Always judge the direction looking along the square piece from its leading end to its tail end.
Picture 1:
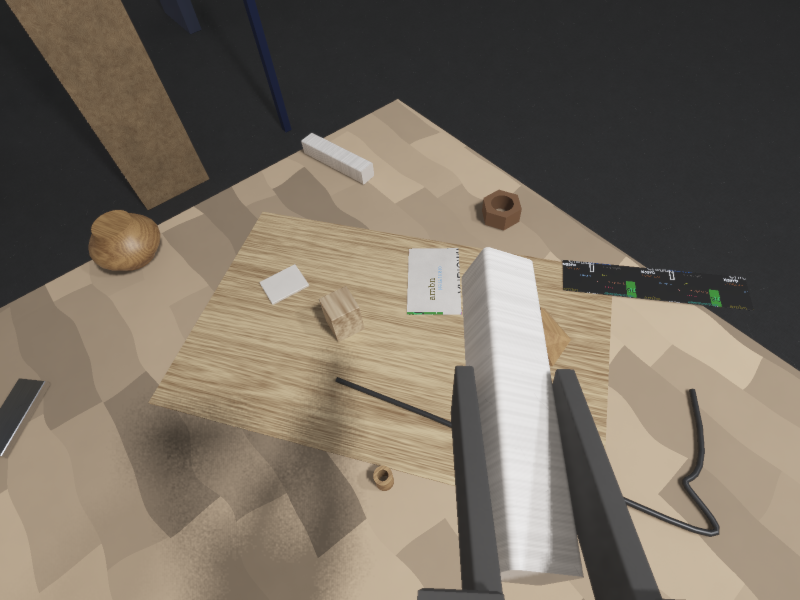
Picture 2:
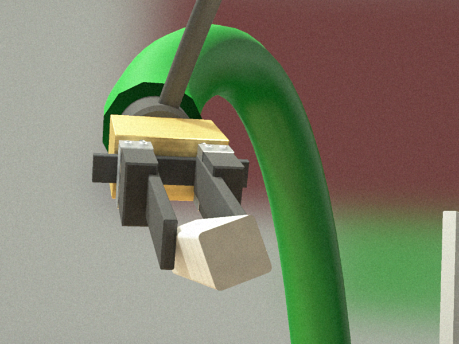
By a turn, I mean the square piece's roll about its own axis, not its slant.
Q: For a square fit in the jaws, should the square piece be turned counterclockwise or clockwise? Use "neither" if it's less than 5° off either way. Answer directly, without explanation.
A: Clockwise

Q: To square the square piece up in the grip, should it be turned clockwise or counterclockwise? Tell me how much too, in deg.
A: 21° clockwise
